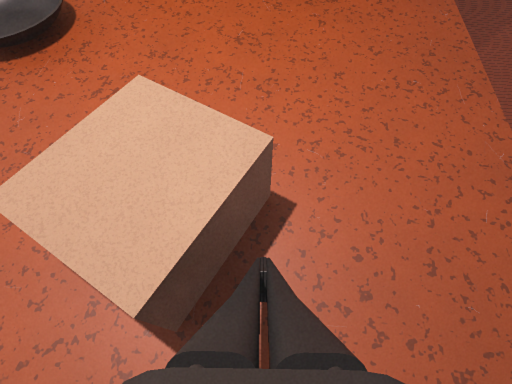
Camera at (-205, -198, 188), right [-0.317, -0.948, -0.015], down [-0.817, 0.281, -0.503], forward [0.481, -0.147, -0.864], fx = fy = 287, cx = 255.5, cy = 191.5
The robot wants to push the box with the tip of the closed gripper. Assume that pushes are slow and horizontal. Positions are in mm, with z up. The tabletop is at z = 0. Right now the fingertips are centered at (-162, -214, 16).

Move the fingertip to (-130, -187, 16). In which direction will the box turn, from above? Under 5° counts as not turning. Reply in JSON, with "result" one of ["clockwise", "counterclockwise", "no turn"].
{"result": "no turn"}

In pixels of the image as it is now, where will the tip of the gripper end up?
(206, 236)

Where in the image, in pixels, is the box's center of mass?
(156, 197)

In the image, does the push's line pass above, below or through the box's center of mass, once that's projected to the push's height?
Through it

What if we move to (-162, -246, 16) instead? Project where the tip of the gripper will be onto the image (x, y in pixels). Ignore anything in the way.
(312, 254)

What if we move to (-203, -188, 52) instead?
(237, 364)

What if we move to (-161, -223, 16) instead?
(275, 264)

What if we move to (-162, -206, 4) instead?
(251, 279)

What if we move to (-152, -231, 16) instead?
(283, 247)

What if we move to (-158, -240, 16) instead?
(299, 251)

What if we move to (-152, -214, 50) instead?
(257, 234)
